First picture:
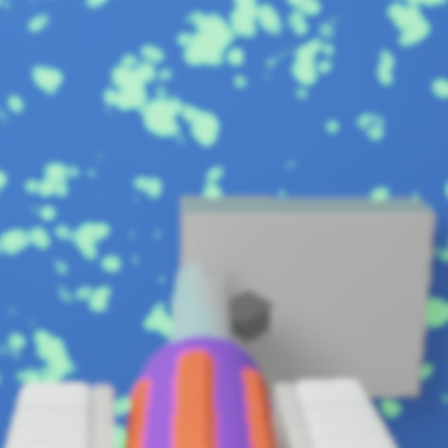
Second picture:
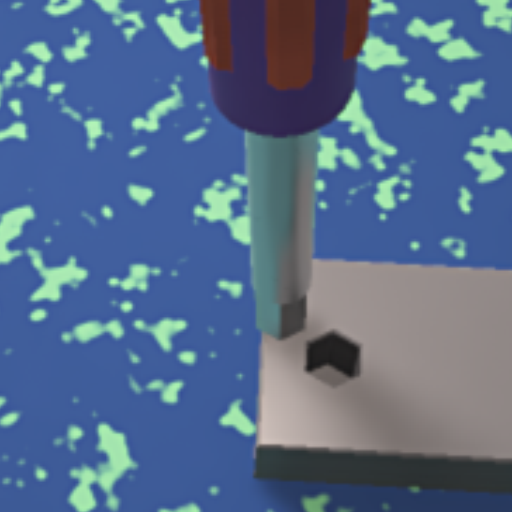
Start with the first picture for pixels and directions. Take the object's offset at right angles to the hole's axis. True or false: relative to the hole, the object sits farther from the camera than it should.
False
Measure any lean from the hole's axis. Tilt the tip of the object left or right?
Left
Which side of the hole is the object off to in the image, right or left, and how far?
Left, 5.9 mm
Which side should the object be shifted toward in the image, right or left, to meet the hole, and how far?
Right, 5.9 mm
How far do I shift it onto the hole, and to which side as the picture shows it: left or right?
5.9 mm to the right
